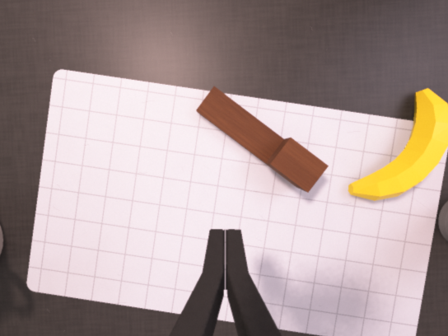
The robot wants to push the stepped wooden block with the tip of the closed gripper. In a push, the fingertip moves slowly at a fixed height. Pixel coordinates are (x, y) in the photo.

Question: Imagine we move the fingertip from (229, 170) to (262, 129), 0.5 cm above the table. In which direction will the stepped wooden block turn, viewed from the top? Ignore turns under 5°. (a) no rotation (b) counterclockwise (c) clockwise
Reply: c

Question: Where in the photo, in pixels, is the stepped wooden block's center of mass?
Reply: (272, 148)
